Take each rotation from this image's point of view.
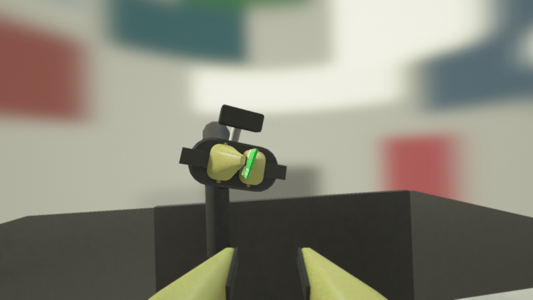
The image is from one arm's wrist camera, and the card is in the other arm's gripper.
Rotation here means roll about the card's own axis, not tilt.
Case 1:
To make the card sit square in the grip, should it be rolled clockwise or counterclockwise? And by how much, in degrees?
8.3° counterclockwise
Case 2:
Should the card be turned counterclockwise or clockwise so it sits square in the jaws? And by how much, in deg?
8.3° counterclockwise
